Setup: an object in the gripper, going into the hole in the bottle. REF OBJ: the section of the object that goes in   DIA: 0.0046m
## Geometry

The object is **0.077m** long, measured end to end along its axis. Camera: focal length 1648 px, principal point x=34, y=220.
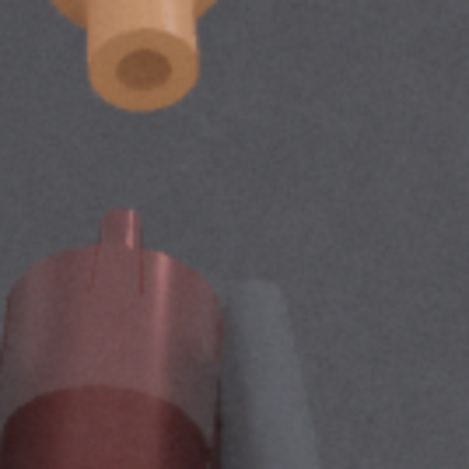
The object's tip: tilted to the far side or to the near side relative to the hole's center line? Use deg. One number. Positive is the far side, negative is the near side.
1
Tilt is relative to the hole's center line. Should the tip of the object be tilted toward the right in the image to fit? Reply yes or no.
no
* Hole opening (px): x=143, y=70
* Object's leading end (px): x=121, y=222
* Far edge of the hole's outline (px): x=144, y=91
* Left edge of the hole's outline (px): x=115, y=72
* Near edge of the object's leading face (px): x=120, y=208
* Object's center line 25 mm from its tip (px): x=104, y=452
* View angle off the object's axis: 46 degrees
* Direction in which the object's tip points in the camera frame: [0.09, -0.72, 0.69]
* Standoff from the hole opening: 20 mm
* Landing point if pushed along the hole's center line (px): x=112, y=71
